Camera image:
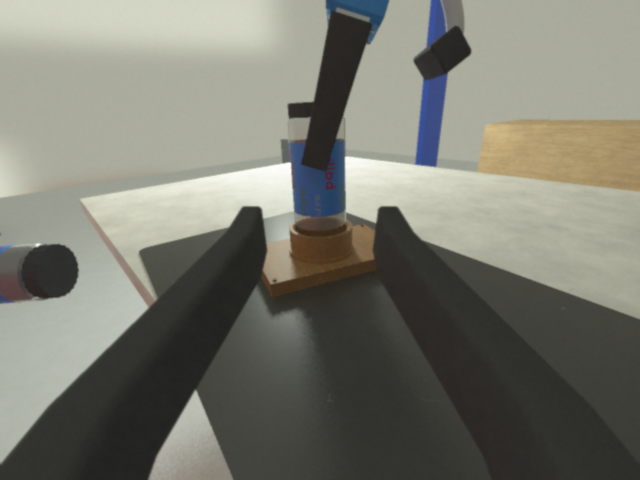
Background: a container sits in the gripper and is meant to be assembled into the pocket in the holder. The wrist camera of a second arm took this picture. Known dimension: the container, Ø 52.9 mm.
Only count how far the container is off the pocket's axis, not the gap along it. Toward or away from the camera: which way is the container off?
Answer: Toward the camera

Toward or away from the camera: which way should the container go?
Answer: Away from the camera

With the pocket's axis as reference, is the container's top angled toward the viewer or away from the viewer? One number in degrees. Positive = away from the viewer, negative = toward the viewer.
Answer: 1

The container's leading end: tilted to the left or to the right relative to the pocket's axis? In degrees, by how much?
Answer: 0°

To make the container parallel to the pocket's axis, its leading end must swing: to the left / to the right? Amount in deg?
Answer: 0°

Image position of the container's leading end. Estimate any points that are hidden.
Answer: (320, 222)

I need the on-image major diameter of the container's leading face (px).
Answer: 47

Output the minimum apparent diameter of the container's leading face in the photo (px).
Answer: 16

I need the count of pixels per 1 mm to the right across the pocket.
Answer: 0.9

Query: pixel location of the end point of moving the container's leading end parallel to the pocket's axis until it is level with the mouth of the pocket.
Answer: (320, 228)
